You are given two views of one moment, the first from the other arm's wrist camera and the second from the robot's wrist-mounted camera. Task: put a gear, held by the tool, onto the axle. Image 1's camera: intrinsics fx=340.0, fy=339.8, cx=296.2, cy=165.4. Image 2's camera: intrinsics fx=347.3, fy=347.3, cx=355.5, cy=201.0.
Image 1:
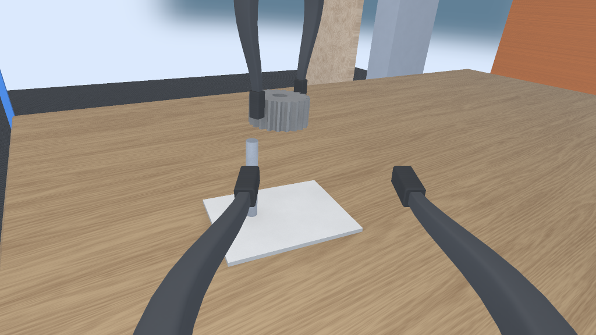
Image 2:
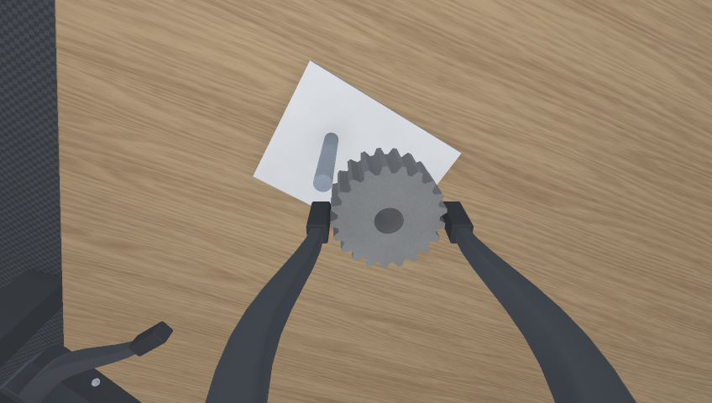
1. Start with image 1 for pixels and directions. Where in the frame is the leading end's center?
(278,123)
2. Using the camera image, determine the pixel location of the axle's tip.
(252,140)
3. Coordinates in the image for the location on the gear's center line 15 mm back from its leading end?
(279,105)
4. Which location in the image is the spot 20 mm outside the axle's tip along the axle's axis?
(252,116)
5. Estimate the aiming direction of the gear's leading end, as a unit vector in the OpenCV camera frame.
[-0.07, 0.92, 0.39]
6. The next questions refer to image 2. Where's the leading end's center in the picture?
(382,197)
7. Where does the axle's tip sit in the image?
(322,183)
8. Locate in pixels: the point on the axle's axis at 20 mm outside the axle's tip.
(318,202)
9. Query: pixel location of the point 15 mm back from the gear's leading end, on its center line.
(386,211)
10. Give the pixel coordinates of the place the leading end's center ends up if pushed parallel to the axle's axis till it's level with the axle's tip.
(381,189)
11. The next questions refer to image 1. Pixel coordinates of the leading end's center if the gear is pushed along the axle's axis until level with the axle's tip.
(278,131)
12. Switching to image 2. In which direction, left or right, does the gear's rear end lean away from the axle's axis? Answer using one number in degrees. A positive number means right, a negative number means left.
+3
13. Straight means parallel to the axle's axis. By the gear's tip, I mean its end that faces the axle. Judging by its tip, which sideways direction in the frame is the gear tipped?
Left
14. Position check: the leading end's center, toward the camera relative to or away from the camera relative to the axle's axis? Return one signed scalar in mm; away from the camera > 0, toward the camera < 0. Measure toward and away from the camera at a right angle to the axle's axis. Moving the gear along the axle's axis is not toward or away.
+2.7
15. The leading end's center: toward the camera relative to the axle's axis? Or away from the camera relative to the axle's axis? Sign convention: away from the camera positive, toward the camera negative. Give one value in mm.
+2.7
